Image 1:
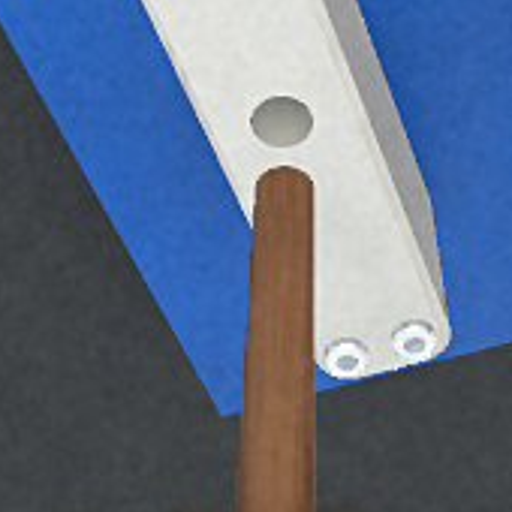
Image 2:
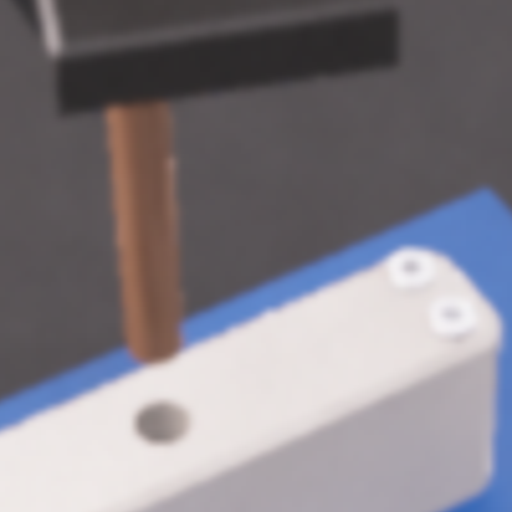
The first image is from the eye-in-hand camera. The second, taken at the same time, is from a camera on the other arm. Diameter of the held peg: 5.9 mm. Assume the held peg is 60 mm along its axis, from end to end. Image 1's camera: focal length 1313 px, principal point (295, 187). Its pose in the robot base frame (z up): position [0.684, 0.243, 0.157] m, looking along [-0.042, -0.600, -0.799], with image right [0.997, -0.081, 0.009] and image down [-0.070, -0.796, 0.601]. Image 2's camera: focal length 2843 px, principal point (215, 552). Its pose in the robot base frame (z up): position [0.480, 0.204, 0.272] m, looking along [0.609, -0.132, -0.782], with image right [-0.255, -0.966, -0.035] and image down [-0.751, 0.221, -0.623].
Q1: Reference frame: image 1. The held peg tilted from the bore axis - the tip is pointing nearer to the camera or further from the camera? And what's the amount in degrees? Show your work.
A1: Tip at (284, 190)
30 mm back along its center line: (277, 419)
If it were straight, that would be at (285, 418)
The difference has a component of 0.5 px further from the camera
At about 8.76 px/mm, that's 0.5 / 8.76 = 0.1 mm
Its back end leans asin(0.1 / 30) = 0° that way
Final answer: 0°

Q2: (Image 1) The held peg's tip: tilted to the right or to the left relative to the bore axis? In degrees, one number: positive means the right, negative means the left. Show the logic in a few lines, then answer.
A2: Tip at (284, 190)
30 mm back along its center line: (277, 419)
If it were straight, that would be at (285, 418)
The difference has a component of 8.3 px to the left
At about 12.64 px/mm, that's 8.3 / 12.64 = 0.7 mm
Its back end leans asin(0.7 / 30) = 1° that way, so its tip points to the right
Final answer: 1

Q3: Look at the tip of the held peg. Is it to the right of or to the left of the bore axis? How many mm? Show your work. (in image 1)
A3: Tip at (284, 190), bore at (281, 122)
Gap along the axis ≈ 11.9 mm
Pushed straight in, it lands at (284, 121)
Its miss has a component of 2.6 px to the right
Scale that way ≈ 9.56 px/mm
Offset = 2.6 / 9.56 = 0.3 mm
Final answer: right, 0.3 mm

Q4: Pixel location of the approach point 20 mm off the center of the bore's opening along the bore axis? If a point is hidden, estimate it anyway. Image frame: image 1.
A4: (281, 243)

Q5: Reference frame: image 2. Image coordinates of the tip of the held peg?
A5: (155, 345)

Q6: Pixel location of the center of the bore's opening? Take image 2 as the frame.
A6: (162, 422)

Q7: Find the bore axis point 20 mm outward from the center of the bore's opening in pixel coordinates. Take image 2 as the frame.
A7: (152, 293)

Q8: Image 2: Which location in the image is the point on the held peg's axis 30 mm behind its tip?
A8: (140, 136)

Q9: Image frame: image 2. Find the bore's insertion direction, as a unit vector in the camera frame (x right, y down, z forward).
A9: [0.04, 0.62, 0.78]

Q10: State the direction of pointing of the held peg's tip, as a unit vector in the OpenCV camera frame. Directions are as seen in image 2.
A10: [0.03, 0.61, 0.79]

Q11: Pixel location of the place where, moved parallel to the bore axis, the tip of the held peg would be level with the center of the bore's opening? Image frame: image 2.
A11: (161, 420)
